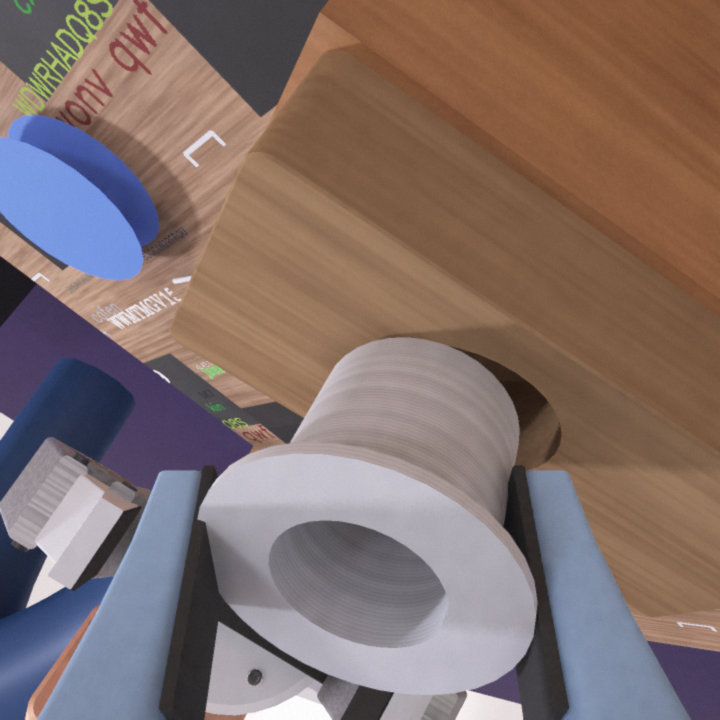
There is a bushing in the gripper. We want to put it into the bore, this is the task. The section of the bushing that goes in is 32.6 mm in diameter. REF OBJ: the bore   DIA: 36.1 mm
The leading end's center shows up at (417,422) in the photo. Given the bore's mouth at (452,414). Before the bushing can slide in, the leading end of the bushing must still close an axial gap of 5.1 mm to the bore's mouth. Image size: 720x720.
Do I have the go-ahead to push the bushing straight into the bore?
No. Tilt the bushing's tail end 18° to the far side, pivoting on its leading end. Shift the bushing 4.9 mm right and 2.2 mm to the far side. Then push it straight in.
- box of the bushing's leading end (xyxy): [324, 337, 519, 496]
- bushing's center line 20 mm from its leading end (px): (384,511)
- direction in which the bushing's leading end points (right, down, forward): [0.29, -0.55, 0.78]
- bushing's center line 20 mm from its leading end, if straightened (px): (375,532)
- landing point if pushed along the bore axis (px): (427,397)
